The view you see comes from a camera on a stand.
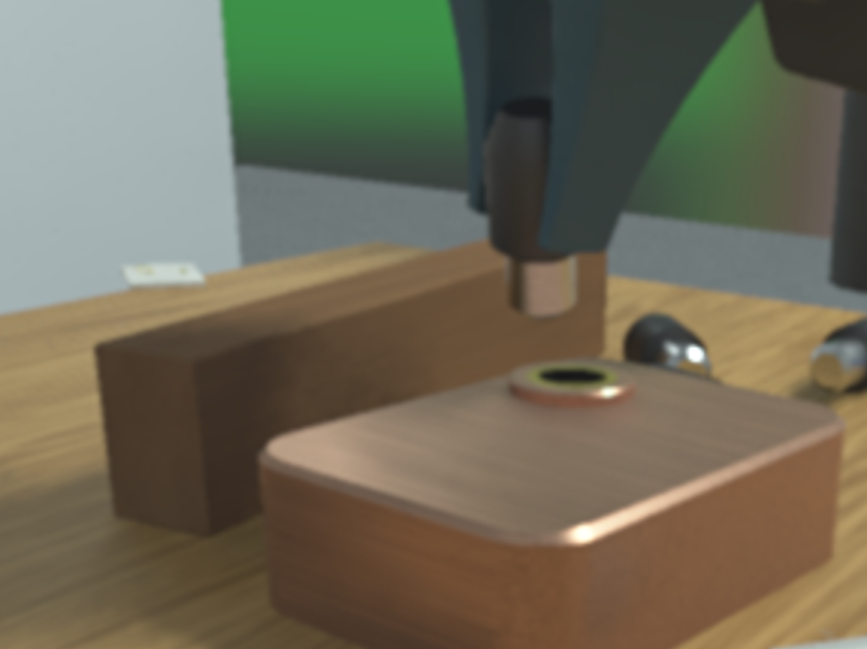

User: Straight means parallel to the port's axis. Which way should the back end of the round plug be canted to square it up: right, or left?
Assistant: It should be canted right.
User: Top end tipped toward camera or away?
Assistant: toward
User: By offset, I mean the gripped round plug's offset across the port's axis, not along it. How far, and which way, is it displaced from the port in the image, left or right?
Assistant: 6.0 mm left
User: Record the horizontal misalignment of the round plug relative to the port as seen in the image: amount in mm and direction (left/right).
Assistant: 6.0 mm left
